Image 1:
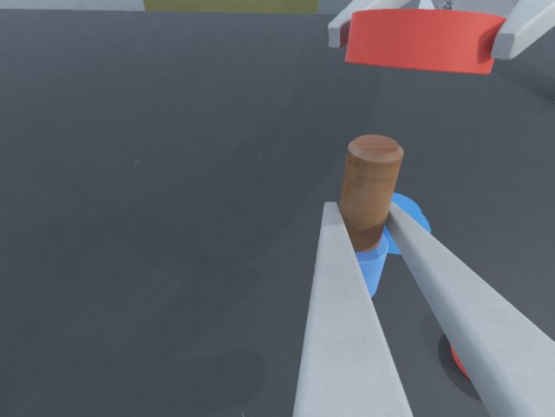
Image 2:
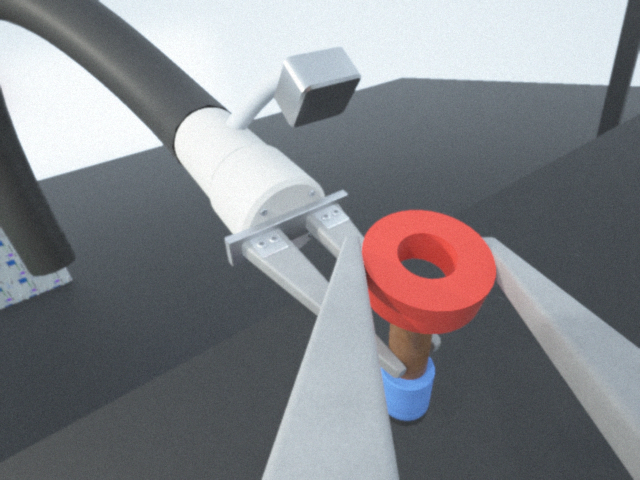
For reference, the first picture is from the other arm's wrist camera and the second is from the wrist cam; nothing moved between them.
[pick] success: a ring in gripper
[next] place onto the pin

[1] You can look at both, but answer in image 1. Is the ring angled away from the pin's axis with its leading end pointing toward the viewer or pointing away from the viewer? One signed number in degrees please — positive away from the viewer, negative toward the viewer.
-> -12

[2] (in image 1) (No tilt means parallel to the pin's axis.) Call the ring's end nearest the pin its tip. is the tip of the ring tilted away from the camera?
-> no

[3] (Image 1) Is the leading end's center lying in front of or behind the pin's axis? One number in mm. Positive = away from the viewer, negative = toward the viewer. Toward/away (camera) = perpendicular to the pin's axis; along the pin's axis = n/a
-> 11.8

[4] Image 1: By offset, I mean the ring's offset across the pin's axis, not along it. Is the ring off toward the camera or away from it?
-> away

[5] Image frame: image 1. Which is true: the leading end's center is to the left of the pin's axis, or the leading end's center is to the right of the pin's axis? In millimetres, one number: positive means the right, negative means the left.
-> 6.1

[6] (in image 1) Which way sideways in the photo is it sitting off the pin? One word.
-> right
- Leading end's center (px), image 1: [412, 67]
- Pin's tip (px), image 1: [376, 143]
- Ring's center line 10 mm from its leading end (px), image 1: [420, 32]
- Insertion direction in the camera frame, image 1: [0.00, 0.79, 0.61]
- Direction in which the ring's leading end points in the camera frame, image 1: [-0.07, 0.90, 0.44]
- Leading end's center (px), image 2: [419, 279]
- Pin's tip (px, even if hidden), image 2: [414, 299]
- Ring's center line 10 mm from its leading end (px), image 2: [425, 262]
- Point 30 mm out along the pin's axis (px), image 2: [421, 242]
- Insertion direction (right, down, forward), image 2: [0.06, 0.81, 0.58]
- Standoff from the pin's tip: 22.7 mm
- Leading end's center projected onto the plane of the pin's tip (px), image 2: [414, 323]
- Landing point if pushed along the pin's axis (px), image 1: [397, 132]
